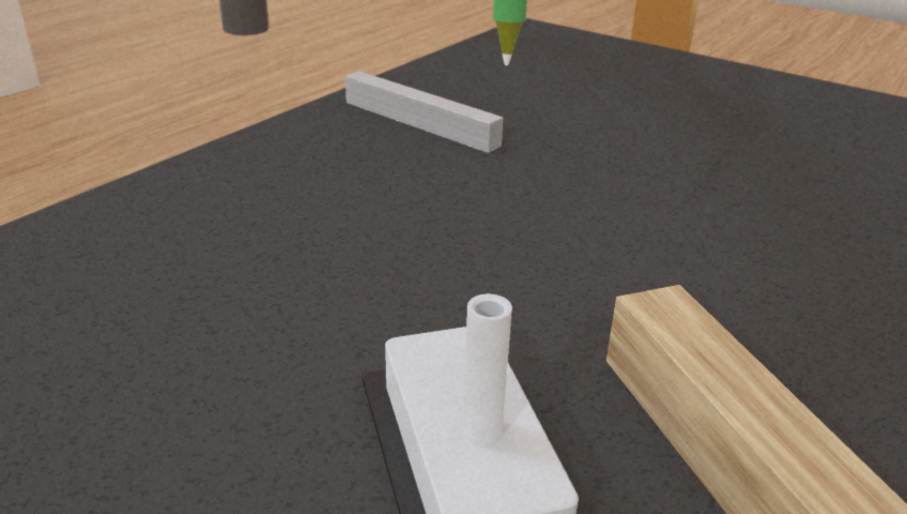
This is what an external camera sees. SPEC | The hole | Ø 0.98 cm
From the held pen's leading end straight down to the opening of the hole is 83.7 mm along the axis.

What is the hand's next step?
Swing the held pen's back end 2.5° toward the camera, pivoting on its lower end. Move the held pen 0.8 mm left and 0.8 mm away from the camera. Then push it straight in.
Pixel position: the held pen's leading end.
[506, 64]
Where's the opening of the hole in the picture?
[489, 306]
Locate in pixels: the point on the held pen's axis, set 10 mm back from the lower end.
[508, 28]
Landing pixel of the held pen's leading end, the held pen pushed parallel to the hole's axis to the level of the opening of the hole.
[491, 308]
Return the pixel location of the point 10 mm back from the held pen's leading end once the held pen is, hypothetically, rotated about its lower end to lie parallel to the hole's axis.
[508, 28]
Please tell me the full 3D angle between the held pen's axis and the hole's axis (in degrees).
2.5°
